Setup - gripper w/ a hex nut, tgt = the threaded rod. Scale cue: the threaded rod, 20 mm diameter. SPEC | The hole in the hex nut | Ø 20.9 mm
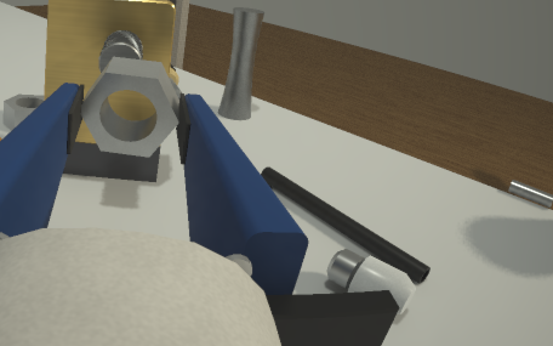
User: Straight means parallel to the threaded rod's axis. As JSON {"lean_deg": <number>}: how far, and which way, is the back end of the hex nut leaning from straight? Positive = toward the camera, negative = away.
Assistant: {"lean_deg": -6}
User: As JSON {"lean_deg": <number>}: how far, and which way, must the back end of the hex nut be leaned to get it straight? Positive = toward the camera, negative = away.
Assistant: {"lean_deg": 6}
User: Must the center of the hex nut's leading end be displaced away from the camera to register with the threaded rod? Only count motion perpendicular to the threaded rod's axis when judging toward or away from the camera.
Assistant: no
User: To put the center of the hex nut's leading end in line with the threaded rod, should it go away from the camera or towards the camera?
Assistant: towards
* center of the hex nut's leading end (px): (134, 97)
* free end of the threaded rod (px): (120, 64)
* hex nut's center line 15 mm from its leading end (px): (128, 114)
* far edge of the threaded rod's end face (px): (117, 83)
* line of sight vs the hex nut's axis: 25°
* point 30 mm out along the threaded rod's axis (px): (116, 84)
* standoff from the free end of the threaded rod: 27.5 mm
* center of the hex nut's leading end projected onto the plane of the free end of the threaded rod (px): (135, 77)
